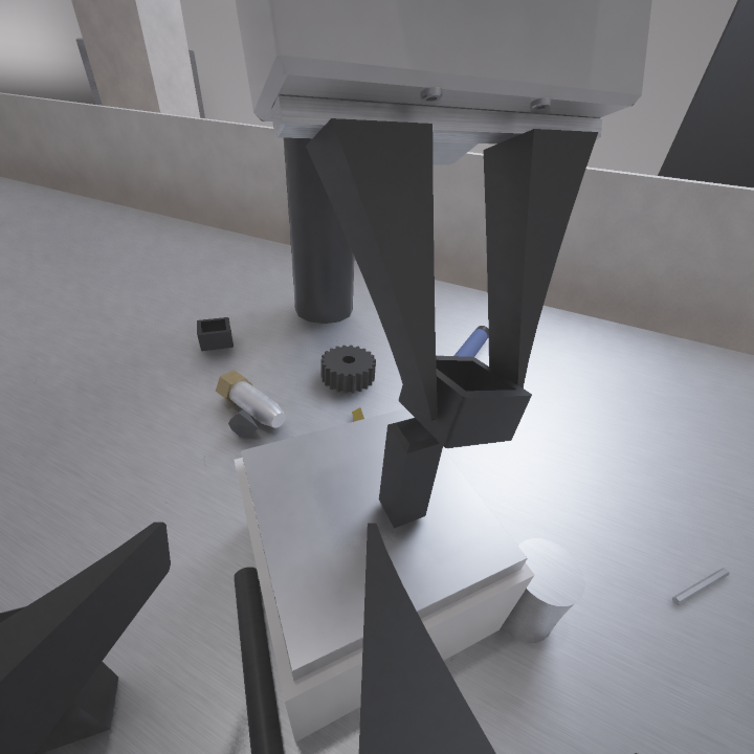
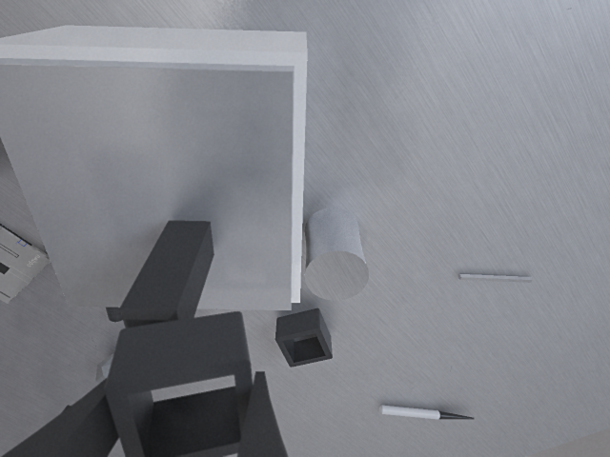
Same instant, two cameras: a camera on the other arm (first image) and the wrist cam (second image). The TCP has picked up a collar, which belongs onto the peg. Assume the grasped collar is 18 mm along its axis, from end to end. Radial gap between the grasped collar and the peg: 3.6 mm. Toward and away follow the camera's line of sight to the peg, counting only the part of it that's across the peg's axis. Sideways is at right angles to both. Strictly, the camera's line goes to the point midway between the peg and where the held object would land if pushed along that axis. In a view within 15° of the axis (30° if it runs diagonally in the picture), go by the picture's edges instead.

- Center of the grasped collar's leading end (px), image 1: x=453, y=419
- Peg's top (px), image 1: x=416, y=429
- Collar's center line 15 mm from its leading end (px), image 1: x=466, y=382
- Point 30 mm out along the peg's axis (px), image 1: x=428, y=360
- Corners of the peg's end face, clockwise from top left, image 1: x=395, y=422, x=421, y=415, x=437, y=435, x=409, y=444
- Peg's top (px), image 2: x=150, y=334
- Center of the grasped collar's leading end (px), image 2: x=190, y=363
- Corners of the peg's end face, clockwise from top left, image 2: x=125, y=319, x=167, y=320, x=174, y=348, x=134, y=347
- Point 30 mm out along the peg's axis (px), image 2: x=103, y=443
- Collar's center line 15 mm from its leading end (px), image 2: x=189, y=409
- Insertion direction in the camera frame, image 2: [0.00, -0.54, 0.84]
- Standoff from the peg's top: 5.4 mm
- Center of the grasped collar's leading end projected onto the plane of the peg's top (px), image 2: x=194, y=347
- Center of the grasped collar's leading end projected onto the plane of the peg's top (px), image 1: x=450, y=430
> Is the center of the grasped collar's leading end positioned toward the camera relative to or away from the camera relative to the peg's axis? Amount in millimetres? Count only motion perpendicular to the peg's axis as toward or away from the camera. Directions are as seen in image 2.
Away, 0.5 mm
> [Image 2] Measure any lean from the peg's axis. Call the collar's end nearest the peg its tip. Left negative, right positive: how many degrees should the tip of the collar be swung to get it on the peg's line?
10°
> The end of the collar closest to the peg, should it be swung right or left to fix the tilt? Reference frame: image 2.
It should be swung right.
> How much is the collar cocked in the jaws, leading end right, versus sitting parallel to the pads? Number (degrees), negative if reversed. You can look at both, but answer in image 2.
-14
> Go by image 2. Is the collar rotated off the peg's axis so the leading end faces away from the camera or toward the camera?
Away
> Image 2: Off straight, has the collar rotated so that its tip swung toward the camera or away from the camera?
Away from the camera
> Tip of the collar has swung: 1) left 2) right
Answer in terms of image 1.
1
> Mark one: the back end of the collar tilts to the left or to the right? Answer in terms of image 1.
right
